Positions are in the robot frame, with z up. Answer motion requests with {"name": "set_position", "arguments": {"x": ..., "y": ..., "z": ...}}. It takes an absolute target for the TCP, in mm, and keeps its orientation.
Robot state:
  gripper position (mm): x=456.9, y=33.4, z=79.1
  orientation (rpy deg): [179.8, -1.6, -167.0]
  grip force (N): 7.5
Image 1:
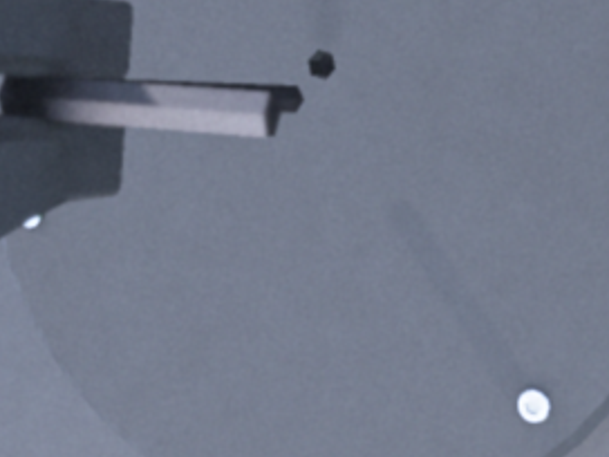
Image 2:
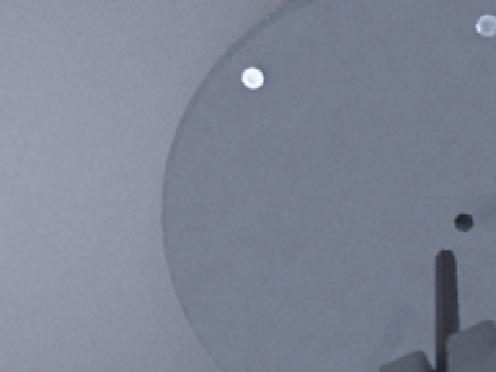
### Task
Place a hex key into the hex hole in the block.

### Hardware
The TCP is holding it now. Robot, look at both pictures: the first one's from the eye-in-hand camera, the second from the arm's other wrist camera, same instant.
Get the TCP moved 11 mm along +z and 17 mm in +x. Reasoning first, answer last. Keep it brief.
Now at x=456.9, y=33.4, z=79.1
Move by x=17.0, y=0.0, z=11.0
x: 456.9 + 17.0 = 473.9
y: 33.4 + 0.0 = 33.4
z: 79.1 + 11.0 = 90.1
=> {"name": "set_position", "arguments": {"x": 473.9, "y": 33.4, "z": 90.1}}
